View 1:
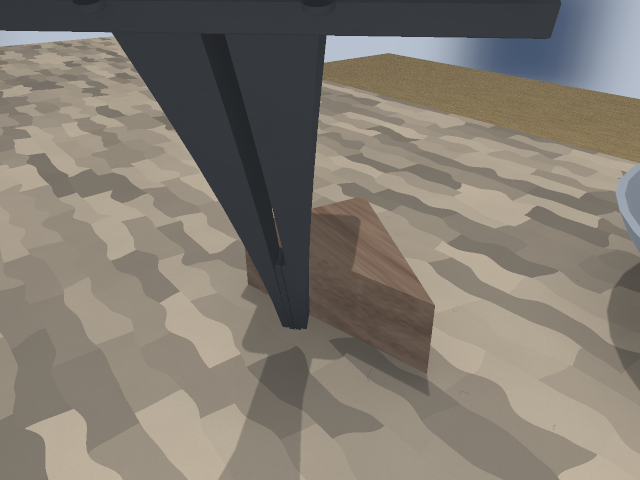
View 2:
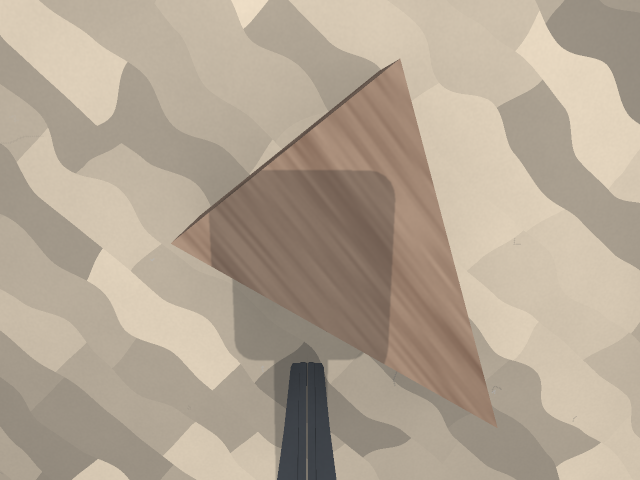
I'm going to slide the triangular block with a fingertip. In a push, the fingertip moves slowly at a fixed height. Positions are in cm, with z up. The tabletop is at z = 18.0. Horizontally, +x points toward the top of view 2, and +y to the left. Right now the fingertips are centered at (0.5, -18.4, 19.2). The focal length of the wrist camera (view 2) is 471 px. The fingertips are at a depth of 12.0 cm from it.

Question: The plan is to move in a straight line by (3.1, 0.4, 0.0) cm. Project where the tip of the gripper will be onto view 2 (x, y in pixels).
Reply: (288, 250)

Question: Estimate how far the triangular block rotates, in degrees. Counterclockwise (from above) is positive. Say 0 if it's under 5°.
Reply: -16

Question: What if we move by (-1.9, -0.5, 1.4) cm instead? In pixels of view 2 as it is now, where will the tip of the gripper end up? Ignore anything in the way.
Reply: (327, 468)

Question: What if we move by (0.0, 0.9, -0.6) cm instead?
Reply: (272, 357)

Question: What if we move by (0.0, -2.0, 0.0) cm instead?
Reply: (386, 368)

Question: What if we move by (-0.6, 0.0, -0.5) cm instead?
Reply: (307, 378)

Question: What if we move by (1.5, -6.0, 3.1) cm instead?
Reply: (630, 378)
